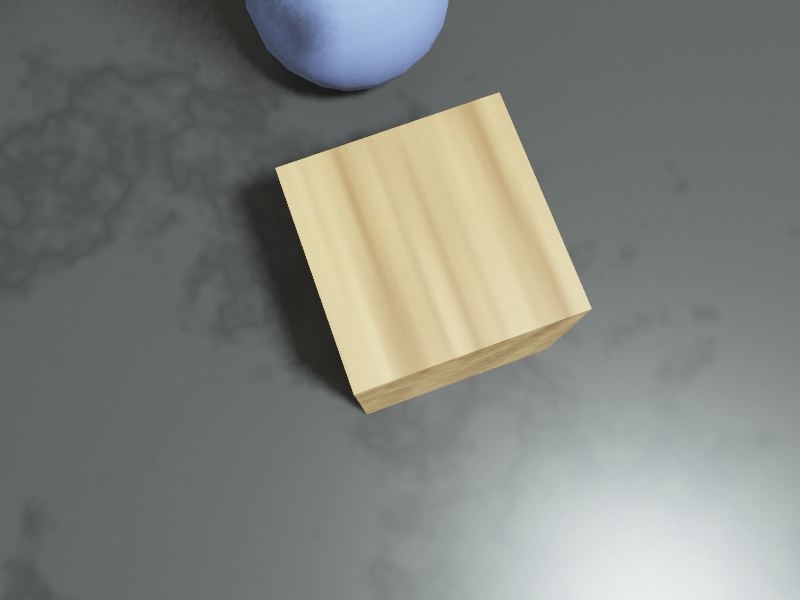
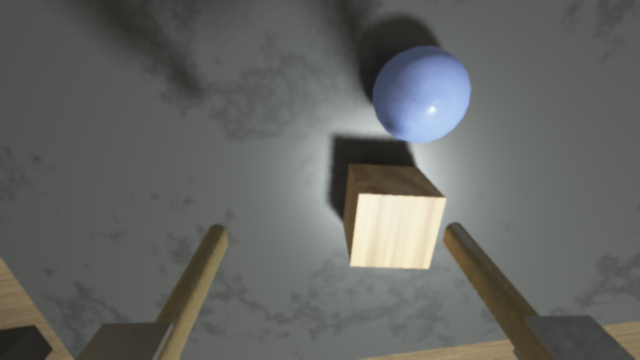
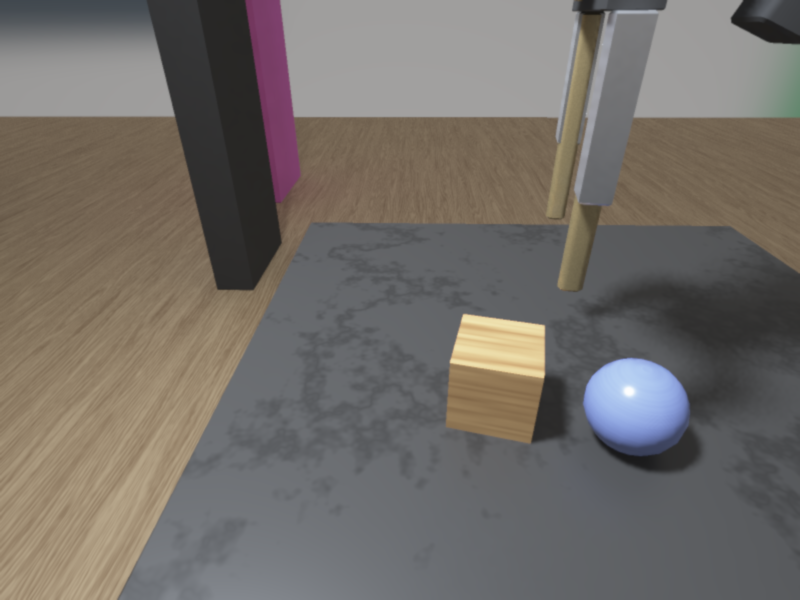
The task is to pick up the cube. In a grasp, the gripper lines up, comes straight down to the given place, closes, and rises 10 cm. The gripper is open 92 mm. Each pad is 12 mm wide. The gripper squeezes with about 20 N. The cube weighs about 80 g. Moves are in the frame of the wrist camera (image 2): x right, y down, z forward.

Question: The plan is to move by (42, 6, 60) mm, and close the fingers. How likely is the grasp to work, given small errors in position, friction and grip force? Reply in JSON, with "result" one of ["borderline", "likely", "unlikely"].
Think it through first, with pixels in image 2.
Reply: Open fingertips: (325, 227) and (471, 226)
Their height above the table: 45 mm
Way in: clear.
The fingers overlap it by 6 mm from their tips.
Width at the pads: 50 mm
Once gripped, the pads press on it head-on.
Weight: about 80 g
Center of mass: (386, 213), 1 mm horizontally from the middle of where it's gripped
The pads can hold that.
Answer: {"result": "likely"}

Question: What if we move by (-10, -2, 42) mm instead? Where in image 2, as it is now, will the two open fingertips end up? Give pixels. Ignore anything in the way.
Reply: (233, 216) and (395, 215)

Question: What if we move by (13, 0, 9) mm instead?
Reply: (263, 231) and (463, 229)

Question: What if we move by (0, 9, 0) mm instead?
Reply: (228, 255) and (442, 252)

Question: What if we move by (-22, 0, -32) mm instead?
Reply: (129, 252) and (414, 249)
